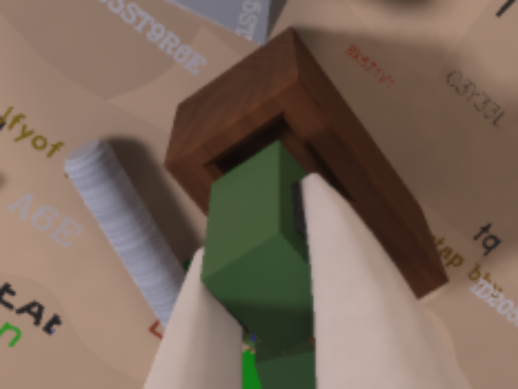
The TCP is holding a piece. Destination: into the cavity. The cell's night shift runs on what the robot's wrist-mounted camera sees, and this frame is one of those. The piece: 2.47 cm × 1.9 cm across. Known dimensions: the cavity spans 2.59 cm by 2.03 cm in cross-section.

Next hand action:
Tilt the piece's back end 5° nearer to the camera, pivoting on its leading end. Move the piece 1 mm to the right. Then guide it straight in.
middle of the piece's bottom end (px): [277, 199]
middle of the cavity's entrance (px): [280, 184]
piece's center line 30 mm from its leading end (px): [277, 276]
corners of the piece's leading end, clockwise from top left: [211, 183], [278, 139], [341, 214], [275, 254]
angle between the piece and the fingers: 6°
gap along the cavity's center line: 9 mm
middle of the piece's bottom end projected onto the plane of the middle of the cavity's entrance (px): [276, 183]
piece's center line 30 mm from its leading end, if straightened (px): [280, 264]
